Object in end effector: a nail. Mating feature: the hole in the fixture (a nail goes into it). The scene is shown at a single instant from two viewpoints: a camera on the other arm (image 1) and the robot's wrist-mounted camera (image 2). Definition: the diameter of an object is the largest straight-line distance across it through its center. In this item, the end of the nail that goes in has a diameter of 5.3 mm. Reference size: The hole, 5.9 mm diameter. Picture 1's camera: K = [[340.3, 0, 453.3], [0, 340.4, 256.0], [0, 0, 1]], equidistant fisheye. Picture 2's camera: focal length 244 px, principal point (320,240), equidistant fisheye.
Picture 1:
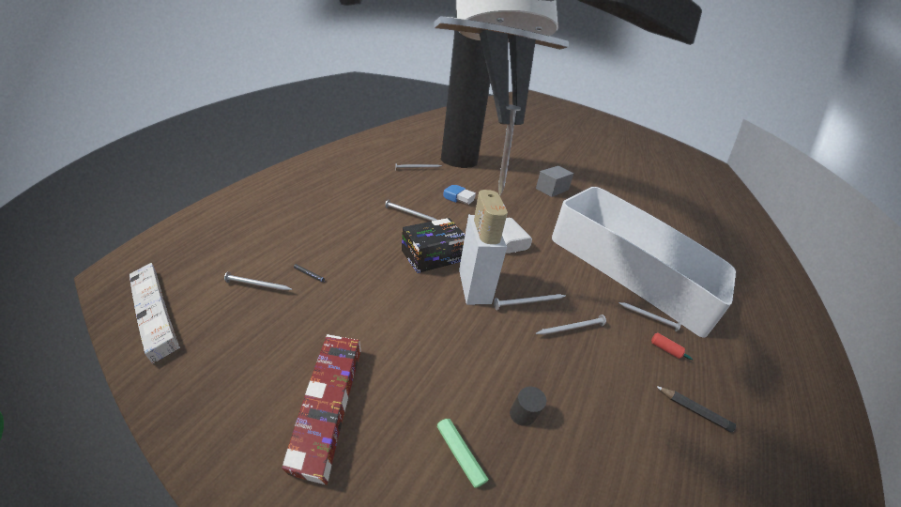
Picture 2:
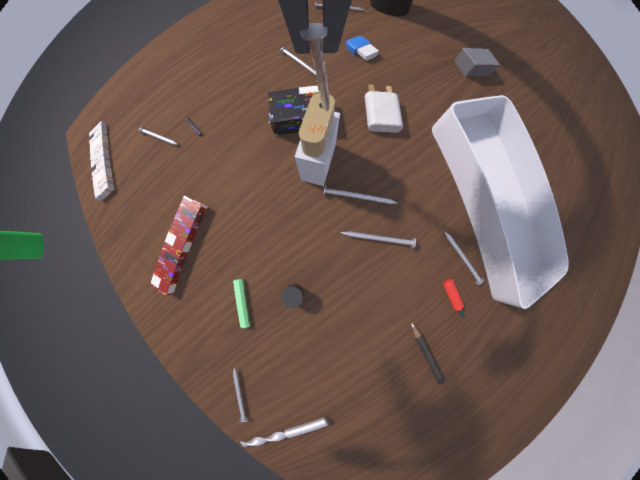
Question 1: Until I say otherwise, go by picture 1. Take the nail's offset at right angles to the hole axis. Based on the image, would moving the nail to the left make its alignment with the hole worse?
No

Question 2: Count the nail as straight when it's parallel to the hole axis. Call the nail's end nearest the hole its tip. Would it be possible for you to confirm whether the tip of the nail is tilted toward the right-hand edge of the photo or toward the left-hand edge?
It is tilted toward the right-hand edge.

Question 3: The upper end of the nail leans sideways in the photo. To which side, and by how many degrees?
Left, 2.7°

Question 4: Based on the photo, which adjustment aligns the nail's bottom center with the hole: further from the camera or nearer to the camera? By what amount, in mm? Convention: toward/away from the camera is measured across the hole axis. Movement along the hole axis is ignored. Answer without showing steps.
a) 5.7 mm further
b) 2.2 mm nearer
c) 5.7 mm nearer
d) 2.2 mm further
a

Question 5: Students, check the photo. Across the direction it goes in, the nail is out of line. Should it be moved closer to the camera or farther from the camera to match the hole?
Farther

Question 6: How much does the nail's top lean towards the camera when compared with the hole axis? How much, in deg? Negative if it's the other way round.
5.7

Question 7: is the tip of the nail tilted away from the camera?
yes
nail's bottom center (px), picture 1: (500,195)
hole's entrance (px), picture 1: (491,195)
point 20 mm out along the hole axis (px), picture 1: (495,175)
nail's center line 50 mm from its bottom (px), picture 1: (508,141)
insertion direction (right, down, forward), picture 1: [-0.12, 0.79, 0.60]
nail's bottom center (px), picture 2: (327,111)
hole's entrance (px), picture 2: (322,105)
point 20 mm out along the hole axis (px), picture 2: (323,89)
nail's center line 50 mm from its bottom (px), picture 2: (320,68)
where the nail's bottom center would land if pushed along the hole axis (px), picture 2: (326,115)
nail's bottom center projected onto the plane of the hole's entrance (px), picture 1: (498,200)

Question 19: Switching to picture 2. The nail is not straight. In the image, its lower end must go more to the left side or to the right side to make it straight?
left

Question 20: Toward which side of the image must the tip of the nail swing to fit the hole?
Left
